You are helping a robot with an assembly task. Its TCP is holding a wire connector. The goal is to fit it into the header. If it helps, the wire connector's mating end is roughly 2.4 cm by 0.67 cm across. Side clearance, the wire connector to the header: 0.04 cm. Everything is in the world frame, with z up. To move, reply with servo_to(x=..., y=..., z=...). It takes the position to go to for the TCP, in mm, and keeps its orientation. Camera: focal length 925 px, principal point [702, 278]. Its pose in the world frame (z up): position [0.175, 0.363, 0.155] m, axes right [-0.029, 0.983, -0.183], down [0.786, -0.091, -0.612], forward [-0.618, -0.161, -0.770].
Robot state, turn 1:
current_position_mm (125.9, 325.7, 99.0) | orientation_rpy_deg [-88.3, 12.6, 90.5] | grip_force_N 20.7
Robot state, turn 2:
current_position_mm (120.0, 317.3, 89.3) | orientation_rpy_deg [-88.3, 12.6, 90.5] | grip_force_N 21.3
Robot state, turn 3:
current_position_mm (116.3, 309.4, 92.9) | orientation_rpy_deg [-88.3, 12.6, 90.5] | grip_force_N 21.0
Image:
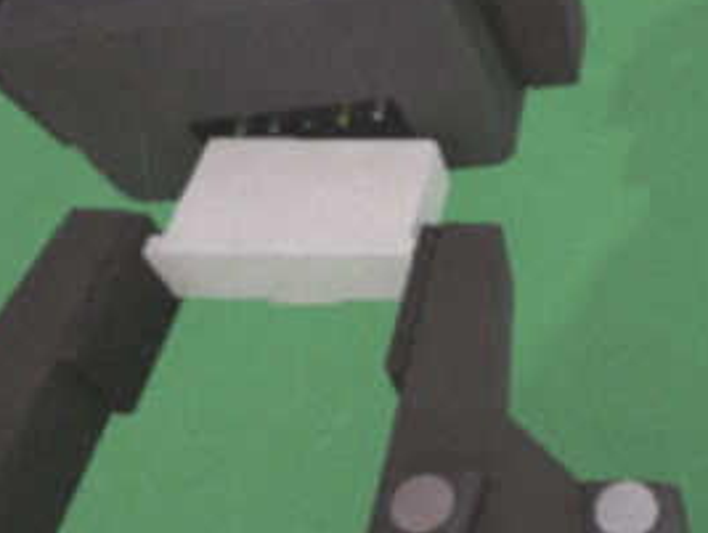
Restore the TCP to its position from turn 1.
servo_to(x=125.9, y=325.7, z=99.0)

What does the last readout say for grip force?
21.0 N

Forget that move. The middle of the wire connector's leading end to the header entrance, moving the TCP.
servo_to(x=111.3, y=304.4, z=92.8)
